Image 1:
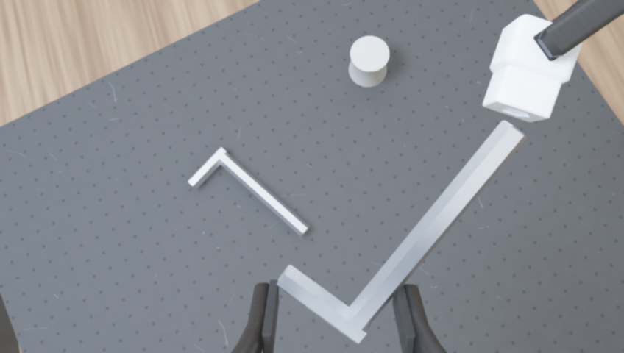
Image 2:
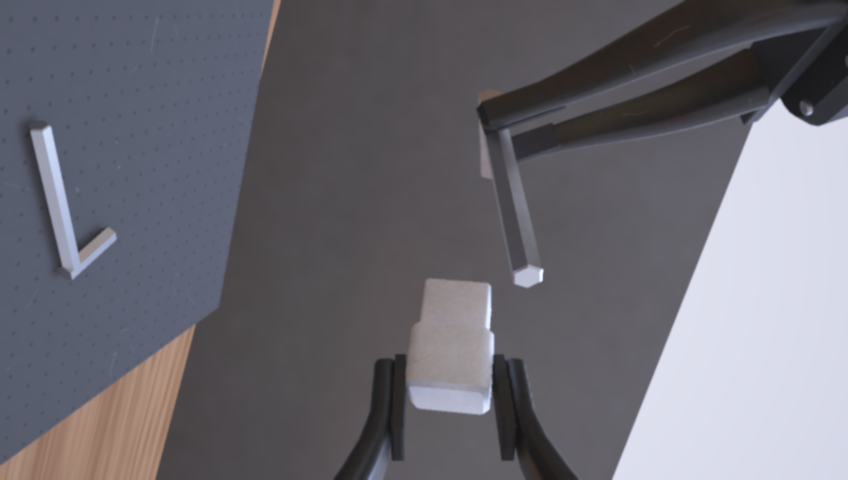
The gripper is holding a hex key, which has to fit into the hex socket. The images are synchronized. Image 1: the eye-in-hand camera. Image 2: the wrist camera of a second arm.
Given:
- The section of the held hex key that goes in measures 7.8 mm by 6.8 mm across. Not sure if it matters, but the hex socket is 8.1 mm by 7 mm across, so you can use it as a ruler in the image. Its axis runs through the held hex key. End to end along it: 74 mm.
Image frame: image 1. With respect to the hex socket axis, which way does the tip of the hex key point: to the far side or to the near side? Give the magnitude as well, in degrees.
6 degrees to the near side
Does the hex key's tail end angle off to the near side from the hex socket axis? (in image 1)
No
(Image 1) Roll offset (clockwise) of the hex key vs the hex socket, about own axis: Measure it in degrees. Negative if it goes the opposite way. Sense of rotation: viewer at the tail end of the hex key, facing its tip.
0
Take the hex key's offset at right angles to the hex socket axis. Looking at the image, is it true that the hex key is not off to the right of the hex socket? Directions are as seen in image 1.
No
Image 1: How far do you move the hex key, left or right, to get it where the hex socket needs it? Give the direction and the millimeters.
2 mm left
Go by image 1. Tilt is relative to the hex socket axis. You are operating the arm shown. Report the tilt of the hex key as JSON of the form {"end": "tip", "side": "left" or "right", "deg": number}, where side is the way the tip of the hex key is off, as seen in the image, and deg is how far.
{"end": "tip", "side": "right", "deg": 20}
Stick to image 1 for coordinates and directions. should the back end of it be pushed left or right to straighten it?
right
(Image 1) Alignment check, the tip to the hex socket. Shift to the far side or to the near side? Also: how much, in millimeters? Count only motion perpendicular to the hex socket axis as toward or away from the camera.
15 mm to the far side
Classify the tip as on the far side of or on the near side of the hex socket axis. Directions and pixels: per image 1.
Near side
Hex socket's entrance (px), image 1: x=514, y=112
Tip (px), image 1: x=515, y=128
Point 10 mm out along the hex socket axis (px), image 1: x=502, y=145
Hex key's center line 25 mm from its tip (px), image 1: x=453, y=203
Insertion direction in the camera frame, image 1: [0.32, -0.95, -0.03]
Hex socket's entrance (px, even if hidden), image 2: x=459, y=294
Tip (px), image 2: x=527, y=277
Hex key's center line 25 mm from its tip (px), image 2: x=512, y=206
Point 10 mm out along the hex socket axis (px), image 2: x=463, y=255
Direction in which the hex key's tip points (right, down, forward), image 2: [0.06, 0.69, -0.72]
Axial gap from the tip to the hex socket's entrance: 7 mm
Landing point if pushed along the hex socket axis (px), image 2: x=526, y=304
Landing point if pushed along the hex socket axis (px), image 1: x=524, y=103
